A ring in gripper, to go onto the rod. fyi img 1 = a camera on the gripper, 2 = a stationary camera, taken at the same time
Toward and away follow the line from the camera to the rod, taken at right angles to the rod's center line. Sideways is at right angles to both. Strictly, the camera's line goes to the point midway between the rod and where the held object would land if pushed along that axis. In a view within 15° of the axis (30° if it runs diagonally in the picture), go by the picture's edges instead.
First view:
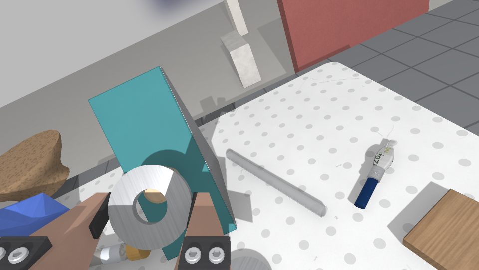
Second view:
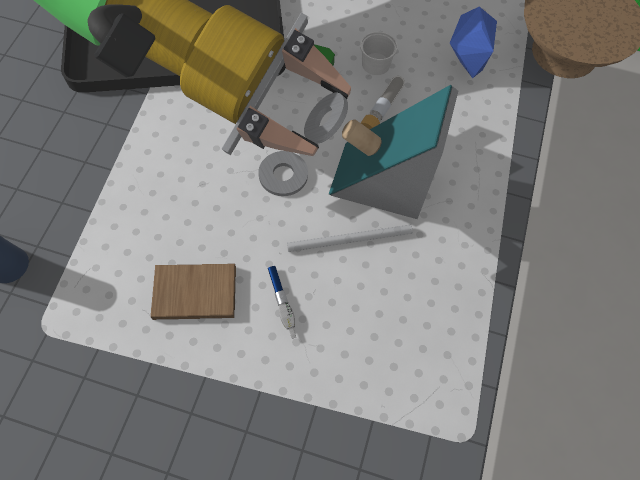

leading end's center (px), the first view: (153,205)
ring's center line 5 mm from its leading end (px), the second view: (323,116)
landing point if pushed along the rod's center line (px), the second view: (343,130)
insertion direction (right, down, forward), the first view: [0.00, -0.06, 1.00]
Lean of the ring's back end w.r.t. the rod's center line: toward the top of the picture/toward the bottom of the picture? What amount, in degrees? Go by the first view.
10° up
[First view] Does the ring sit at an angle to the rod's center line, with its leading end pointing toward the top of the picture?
no
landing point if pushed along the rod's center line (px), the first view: (161,196)
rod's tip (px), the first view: (156,190)
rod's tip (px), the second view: (347,127)
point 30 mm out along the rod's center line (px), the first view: (136,207)
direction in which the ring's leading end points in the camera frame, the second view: [0.70, 0.42, 0.58]
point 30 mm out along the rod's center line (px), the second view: (317,106)
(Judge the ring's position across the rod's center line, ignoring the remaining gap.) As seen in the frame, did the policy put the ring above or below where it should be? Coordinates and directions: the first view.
Below
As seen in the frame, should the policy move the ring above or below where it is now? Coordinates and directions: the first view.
Above
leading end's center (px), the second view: (327,120)
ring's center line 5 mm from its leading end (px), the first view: (149,206)
